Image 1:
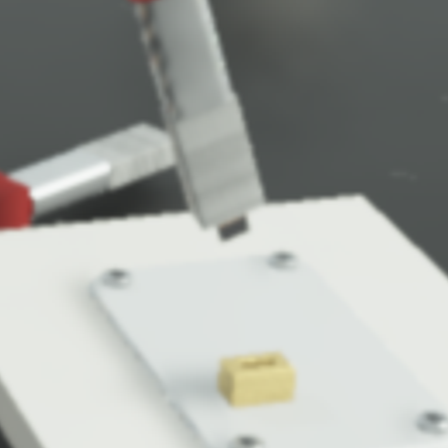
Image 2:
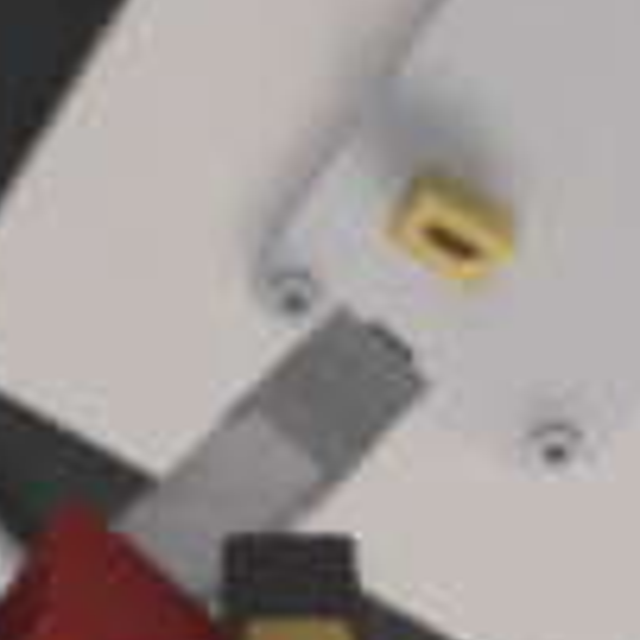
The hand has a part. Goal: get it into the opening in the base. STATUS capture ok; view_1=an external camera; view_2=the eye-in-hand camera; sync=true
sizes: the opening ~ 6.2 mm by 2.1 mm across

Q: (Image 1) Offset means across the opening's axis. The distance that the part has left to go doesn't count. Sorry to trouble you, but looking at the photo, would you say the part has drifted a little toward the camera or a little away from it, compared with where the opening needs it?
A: toward
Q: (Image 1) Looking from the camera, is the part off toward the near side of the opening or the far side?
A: Near side
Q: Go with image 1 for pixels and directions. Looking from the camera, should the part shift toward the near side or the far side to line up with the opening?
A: Far side
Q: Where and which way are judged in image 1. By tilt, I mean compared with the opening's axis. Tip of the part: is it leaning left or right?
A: Right.
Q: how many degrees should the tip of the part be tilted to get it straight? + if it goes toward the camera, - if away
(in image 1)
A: +13°
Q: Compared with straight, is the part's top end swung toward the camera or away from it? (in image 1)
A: The top end is swung toward the camera.
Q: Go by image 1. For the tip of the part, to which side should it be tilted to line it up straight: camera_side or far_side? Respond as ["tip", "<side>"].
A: ["tip", "camera_side"]
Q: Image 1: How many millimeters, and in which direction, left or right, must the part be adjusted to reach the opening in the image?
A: 5.3 mm, right
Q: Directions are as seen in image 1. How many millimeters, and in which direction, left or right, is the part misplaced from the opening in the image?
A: 5.3 mm, left
